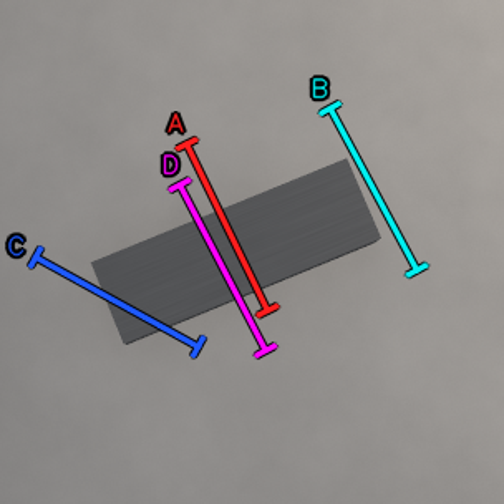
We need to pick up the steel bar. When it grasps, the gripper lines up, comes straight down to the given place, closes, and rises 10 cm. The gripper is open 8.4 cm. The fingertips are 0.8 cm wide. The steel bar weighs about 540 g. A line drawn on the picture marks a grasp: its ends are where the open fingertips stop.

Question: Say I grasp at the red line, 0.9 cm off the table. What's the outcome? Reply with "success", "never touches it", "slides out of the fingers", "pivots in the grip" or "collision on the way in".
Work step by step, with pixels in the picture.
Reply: Open fingertips: (186, 144) and (267, 310)
Way in: clear.
The fingers overlap it by 0.5 cm from their tips.
Width at the pads: 3.9 cm
Once gripped, the pads press on it head-on.
Weight: about 540 g
Center of mass: (235, 252), 0.1 cm horizontally from the middle of where it's gripped
The pads can hold that.
Answer: success
